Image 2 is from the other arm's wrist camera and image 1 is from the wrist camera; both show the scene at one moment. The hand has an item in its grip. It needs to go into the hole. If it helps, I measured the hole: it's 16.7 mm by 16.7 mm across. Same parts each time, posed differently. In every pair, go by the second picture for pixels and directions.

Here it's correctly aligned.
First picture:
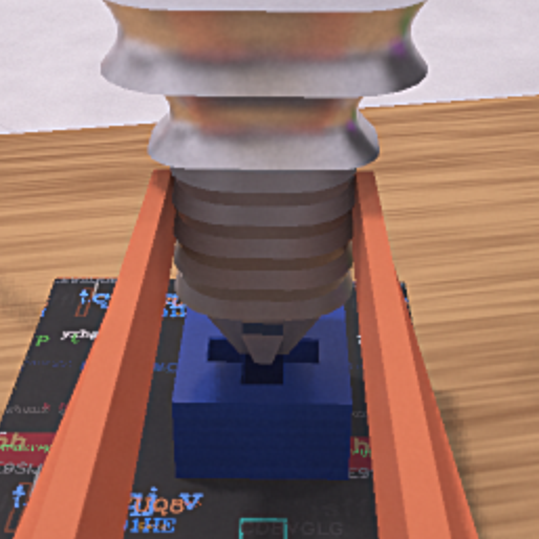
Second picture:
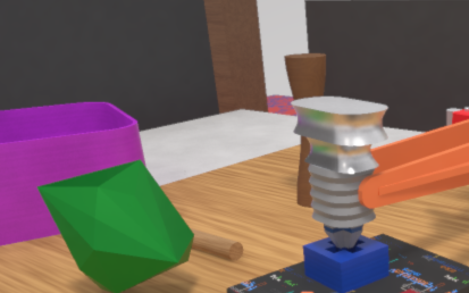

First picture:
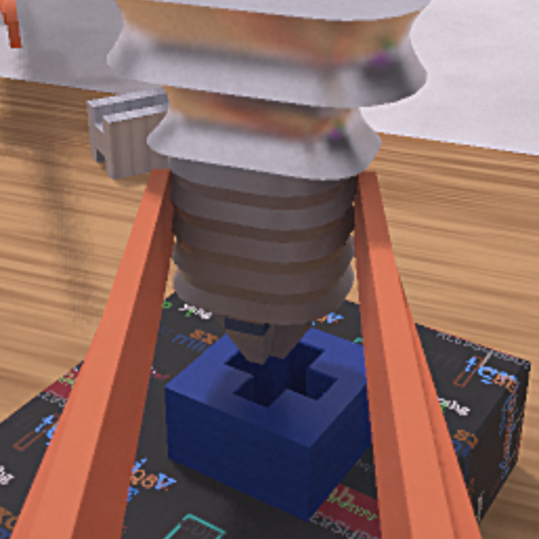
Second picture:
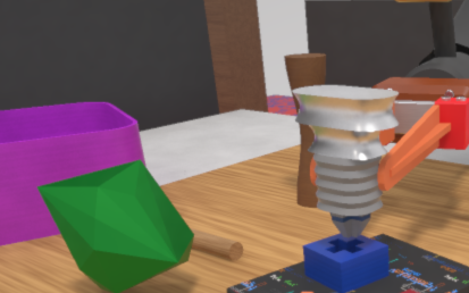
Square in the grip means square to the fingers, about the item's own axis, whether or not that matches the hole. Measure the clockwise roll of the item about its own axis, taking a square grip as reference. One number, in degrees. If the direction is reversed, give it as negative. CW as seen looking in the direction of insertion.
19

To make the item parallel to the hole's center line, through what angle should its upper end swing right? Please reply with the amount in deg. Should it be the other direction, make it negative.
0

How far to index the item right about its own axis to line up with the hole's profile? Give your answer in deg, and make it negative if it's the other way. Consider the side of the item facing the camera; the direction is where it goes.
-12

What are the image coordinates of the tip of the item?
[351, 234]

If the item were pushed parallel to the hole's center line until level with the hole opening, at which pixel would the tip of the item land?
[351, 245]

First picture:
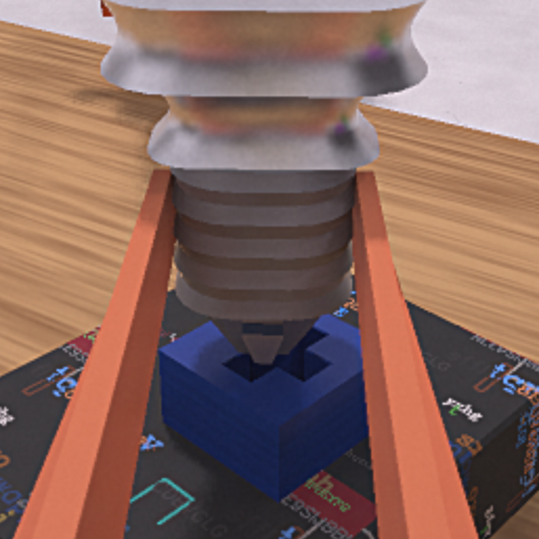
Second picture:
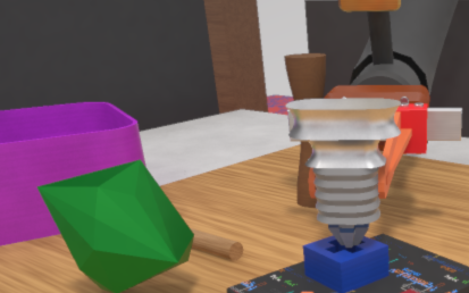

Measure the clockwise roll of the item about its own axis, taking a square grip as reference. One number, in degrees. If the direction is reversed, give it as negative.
0

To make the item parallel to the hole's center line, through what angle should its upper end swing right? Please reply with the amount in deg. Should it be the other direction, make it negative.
0

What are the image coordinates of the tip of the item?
[350, 244]

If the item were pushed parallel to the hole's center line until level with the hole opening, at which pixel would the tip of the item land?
[350, 244]

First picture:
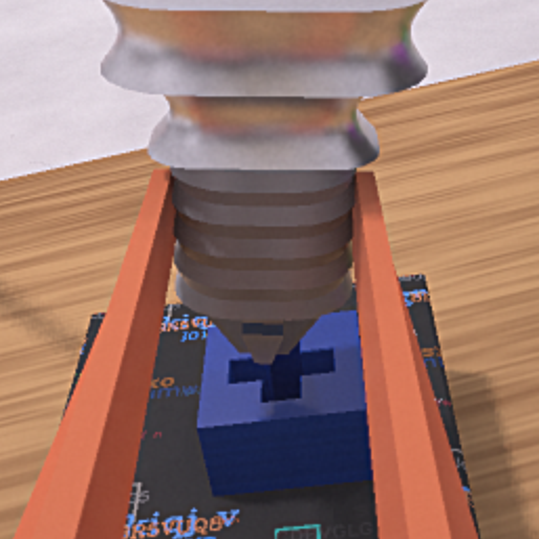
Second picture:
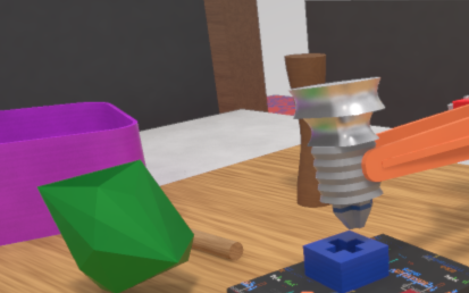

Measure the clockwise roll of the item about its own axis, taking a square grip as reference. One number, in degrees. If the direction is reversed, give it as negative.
0

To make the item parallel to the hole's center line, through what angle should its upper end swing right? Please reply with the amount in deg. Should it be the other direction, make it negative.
7

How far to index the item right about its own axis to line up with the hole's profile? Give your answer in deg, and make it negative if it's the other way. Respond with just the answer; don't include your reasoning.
0

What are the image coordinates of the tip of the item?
[356, 226]

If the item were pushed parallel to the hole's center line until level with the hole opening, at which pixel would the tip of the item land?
[357, 243]

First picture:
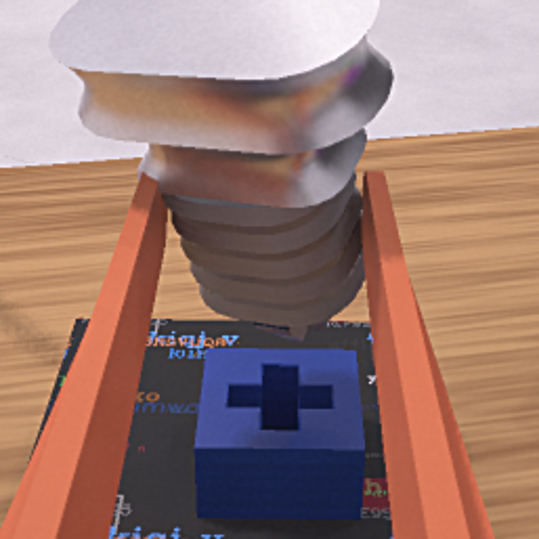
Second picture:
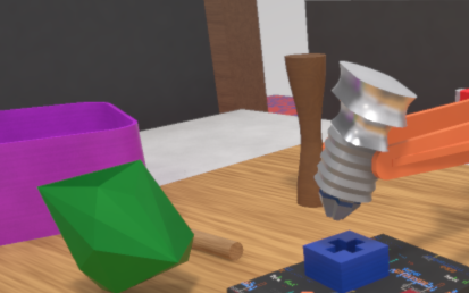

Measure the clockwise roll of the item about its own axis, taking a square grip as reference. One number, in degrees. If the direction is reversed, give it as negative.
22

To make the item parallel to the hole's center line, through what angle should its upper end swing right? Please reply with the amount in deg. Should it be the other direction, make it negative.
-19

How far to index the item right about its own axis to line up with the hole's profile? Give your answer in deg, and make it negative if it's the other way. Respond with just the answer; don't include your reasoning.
23

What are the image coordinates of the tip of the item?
[334, 216]

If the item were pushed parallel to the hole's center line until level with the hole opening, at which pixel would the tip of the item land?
[335, 244]
